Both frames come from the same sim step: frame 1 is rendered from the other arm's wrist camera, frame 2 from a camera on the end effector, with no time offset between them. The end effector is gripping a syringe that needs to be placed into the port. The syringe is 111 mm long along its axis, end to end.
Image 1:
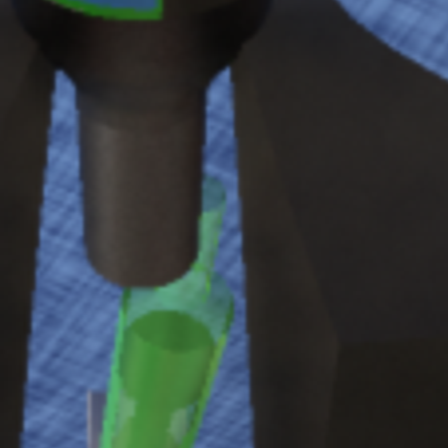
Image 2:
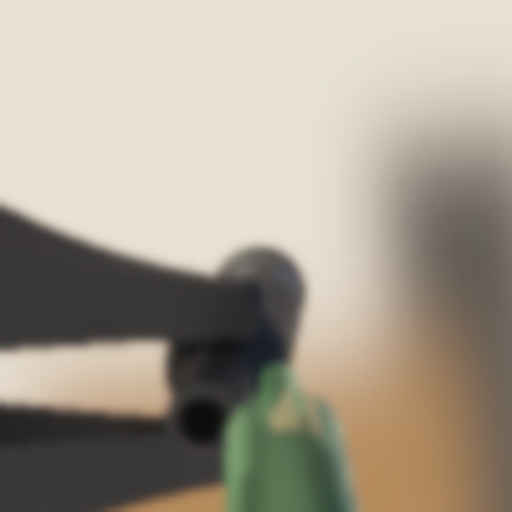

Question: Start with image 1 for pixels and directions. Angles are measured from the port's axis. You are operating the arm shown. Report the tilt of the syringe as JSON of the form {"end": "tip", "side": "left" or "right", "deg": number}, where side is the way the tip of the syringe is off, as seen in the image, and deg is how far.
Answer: {"end": "tip", "side": "right", "deg": 5}
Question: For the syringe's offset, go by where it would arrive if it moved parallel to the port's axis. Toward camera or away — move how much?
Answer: 10 mm toward the camera.
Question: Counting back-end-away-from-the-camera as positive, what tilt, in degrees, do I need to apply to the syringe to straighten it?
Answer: -4 degrees
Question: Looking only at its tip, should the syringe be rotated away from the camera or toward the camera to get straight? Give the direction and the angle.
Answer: Away from the camera, 4°
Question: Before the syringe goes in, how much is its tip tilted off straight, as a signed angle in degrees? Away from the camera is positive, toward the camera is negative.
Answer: -4°
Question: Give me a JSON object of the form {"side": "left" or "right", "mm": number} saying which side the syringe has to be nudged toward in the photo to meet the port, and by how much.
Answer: {"side": "left", "mm": 5}
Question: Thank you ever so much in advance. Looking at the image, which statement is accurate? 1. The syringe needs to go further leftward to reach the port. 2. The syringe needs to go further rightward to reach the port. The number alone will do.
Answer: 1
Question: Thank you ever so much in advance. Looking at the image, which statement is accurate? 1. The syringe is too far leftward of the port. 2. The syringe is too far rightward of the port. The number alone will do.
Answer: 2
